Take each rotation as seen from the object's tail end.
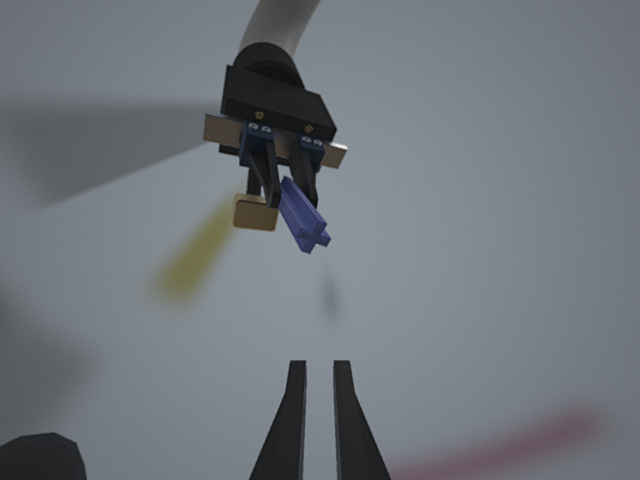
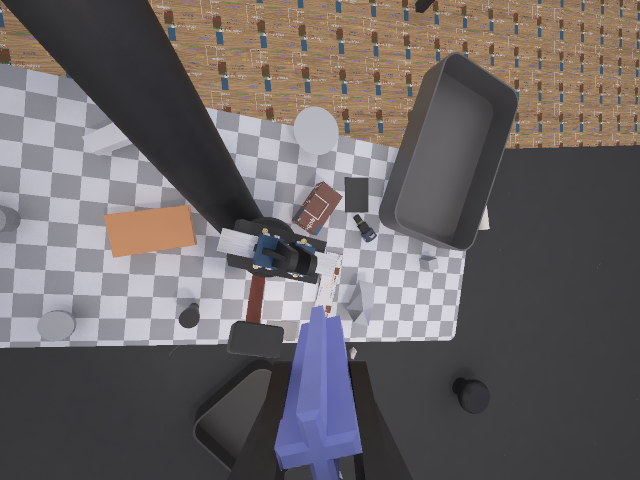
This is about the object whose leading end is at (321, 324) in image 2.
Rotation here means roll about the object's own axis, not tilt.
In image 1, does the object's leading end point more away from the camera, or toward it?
toward
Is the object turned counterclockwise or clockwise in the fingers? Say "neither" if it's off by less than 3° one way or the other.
counterclockwise
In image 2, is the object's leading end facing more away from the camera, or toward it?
away
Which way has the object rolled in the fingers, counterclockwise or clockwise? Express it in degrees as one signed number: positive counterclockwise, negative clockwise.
14
